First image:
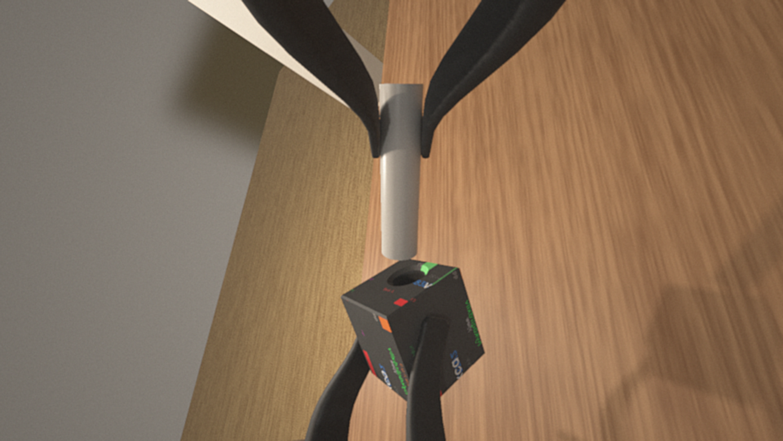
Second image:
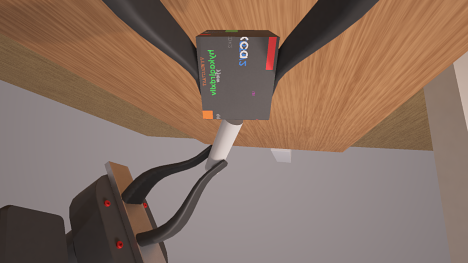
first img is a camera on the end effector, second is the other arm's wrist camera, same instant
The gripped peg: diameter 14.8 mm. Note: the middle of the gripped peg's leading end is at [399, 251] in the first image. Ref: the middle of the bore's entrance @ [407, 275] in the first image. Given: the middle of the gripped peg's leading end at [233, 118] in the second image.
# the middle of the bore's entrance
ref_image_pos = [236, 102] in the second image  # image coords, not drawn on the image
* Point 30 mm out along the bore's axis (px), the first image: [385, 210]
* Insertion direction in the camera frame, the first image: [0.32, 0.92, 0.23]
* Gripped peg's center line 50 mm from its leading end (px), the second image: [216, 159]
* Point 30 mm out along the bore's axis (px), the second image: [235, 138]
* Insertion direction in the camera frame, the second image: [0.00, -0.83, -0.56]
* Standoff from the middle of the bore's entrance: 11.8 mm
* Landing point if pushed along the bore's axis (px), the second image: [233, 102]
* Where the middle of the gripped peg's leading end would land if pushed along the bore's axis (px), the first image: [408, 276]

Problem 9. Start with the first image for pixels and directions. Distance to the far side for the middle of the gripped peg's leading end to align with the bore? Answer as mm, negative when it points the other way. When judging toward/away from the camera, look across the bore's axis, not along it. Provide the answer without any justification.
+1.7

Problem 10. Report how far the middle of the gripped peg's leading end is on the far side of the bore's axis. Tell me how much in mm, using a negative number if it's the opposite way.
-1.7

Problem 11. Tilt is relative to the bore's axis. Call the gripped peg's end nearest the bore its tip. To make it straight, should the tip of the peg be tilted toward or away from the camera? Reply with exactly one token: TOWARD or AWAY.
TOWARD

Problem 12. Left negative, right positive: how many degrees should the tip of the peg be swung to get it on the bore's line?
17°

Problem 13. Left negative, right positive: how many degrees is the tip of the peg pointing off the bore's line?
-17°

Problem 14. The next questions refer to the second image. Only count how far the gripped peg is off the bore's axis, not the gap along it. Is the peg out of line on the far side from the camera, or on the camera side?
On the camera side, 0.8 mm.

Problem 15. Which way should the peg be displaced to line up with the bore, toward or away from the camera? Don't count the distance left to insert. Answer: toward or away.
away

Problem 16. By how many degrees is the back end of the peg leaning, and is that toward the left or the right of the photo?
18°, toward the left.

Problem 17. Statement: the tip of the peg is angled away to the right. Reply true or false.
true
